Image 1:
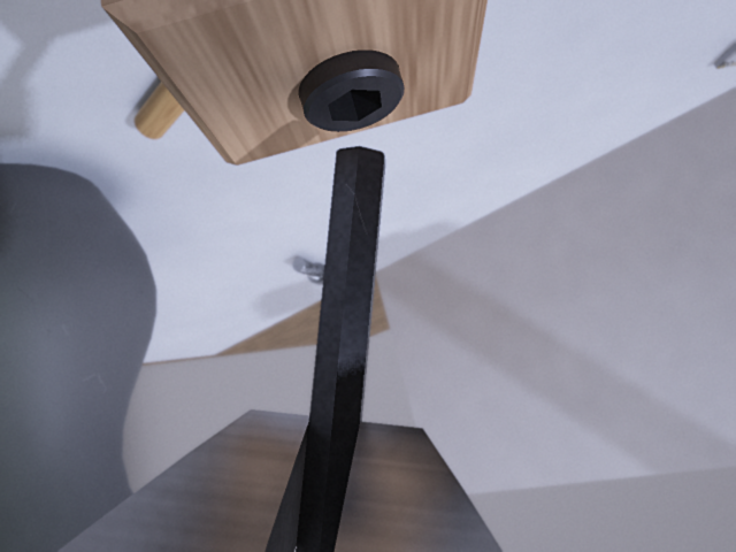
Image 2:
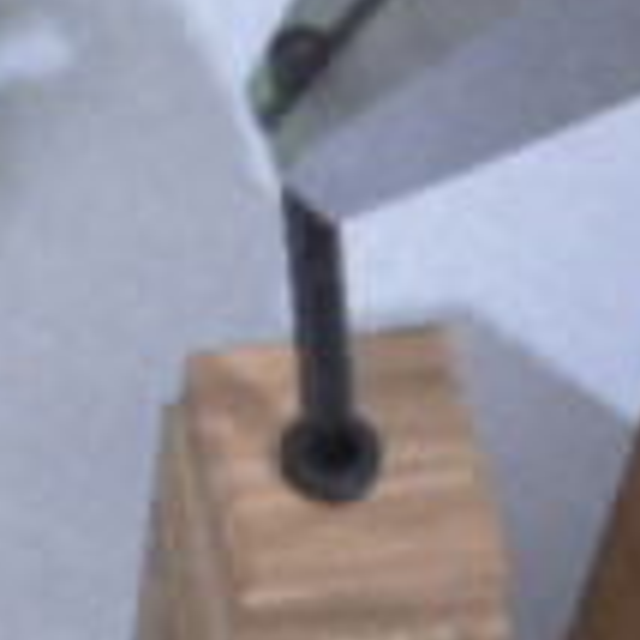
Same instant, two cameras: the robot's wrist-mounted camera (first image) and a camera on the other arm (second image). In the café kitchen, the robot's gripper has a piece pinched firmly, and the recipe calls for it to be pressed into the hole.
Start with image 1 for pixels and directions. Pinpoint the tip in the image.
(361, 153)

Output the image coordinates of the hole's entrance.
(355, 106)

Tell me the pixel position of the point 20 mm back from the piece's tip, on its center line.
(340, 378)

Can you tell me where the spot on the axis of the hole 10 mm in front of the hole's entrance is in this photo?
(383, 206)

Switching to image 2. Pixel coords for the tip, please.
(328, 415)

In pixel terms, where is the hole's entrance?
(331, 448)

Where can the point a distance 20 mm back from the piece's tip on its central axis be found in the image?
(311, 217)

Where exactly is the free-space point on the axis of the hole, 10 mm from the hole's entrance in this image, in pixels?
(346, 378)

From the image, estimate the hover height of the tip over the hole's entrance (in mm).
4.3

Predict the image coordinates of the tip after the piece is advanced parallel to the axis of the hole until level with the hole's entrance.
(322, 444)

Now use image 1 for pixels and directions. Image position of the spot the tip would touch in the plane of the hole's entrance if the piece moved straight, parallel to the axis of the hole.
(350, 112)

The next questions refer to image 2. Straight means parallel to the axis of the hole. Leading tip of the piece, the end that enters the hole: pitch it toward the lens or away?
Away

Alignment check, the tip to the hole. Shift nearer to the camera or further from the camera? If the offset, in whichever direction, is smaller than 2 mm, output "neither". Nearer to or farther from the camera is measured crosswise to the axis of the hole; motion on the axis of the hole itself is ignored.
neither

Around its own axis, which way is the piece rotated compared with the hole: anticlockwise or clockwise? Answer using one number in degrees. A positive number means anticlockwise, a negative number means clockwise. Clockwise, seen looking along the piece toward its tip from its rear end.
+0.1

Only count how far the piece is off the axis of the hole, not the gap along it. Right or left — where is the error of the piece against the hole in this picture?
Left

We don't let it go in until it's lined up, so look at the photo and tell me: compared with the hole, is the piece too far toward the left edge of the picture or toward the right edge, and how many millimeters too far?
Toward the left edge, 0.9 mm

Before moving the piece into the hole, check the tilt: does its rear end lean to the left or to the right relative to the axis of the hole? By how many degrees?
14.0 degrees left

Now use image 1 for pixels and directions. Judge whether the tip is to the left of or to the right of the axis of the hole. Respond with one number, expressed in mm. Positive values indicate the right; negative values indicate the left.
-0.6
